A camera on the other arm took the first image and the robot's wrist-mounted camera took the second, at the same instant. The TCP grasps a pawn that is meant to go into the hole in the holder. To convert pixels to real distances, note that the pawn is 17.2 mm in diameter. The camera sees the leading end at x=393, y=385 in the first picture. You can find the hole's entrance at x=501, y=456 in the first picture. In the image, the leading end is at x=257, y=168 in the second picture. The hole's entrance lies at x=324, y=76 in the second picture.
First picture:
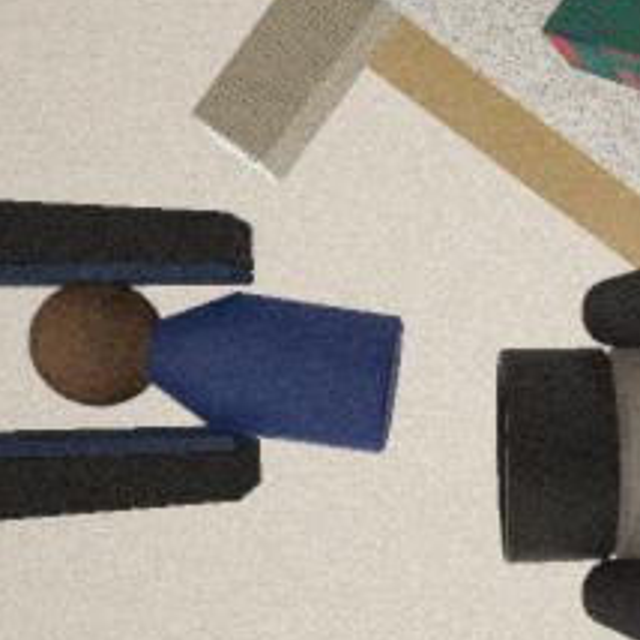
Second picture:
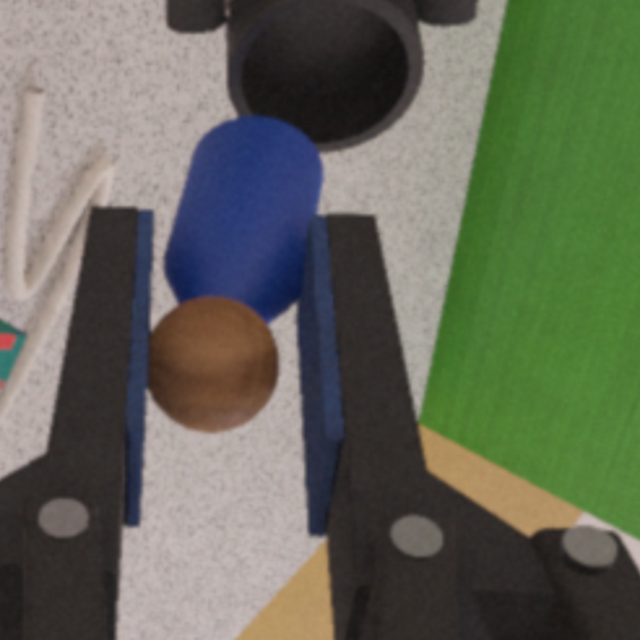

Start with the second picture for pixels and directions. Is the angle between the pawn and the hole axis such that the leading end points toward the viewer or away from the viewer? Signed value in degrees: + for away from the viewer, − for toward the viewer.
0
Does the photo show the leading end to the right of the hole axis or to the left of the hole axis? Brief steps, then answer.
Leading end at x=257, y=168, hole at x=324, y=76
Gap along the axis ≈ 13.0 mm
Pushed straight in, it lands at x=255, y=109
Its miss has a component of 70.6 px to the left
Scale that way ≈ 7.57 px/mm
Offset = 70.6 / 7.57 = 9.3 mm
Answer: Left
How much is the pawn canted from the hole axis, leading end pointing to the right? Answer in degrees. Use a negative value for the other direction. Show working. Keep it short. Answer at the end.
Leading end at x=257, y=168
30 mm back along its center line: x=218, y=331
If it were straight, that would be at x=262, y=329
The difference has a component of 43.9 px to the left
At about 8.76 px/mm, that's 43.9 / 8.76 = 5.0 mm
Its tail end leans asin(5.0 / 30) = 10° that way, so its leading end points to the right
Answer: 10
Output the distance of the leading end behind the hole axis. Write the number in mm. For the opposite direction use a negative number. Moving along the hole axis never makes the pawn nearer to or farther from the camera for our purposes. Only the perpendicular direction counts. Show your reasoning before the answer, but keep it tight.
The second picture: leading end at x=257, y=168, hole at x=324, y=76
The first picture: leading end at x=393, y=385, hole at x=501, y=456
Let g be the gap along the axis, d the offset away from the second picture's camera, and s the offset to the right in the second picture
s ≈ -9.3 mm
In the second picture it looks 10.4 mm out along the axis: 0.56 g + 0.83 d + 0.04 s = 10.4
In the first picture it looks 13.2 mm out along the axis: 1.0 g + 0.05 d = 13.2
Solving: g = 13.0 mm, d = 4.2 mm
Answer: 4.2
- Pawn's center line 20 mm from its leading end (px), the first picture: x=229, y=361
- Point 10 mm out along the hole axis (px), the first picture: x=418, y=458
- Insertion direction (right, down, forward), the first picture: [0.99, -0.02, 0.14]
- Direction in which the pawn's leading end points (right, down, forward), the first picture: [0.98, 0.14, 0.11]
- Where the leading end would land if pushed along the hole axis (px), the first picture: x=497, y=383
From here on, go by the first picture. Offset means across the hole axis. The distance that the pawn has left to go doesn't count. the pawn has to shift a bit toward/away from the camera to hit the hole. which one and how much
toward, 4.9 mm
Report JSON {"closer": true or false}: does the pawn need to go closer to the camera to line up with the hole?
{"closer": true}
